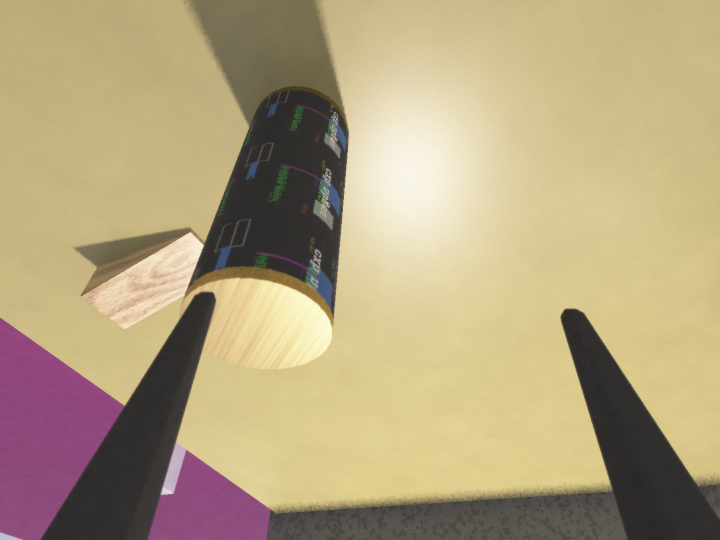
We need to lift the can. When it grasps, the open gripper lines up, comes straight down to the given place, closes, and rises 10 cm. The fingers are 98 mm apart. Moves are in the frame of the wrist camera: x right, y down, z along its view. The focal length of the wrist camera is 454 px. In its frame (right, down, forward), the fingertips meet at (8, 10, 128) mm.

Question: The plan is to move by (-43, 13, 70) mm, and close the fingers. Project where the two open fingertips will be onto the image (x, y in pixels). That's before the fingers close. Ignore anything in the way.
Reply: (168, 317) and (392, 328)

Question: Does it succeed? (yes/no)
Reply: no

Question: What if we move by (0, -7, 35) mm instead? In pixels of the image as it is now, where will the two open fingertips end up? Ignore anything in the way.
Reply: (246, 272) and (518, 284)

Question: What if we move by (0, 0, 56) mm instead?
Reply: (259, 288) and (500, 299)
